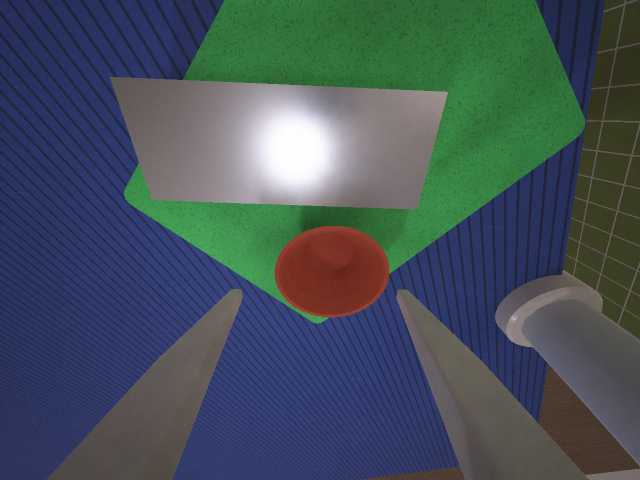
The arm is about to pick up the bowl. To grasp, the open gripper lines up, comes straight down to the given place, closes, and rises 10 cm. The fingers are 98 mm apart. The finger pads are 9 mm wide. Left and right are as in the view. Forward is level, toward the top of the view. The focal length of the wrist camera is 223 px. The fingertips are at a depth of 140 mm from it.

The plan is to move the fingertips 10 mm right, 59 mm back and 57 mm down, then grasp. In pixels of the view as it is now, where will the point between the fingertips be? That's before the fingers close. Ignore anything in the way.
[330, 298]

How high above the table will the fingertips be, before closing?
17 mm

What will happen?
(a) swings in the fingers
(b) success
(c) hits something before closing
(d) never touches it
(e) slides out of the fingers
e
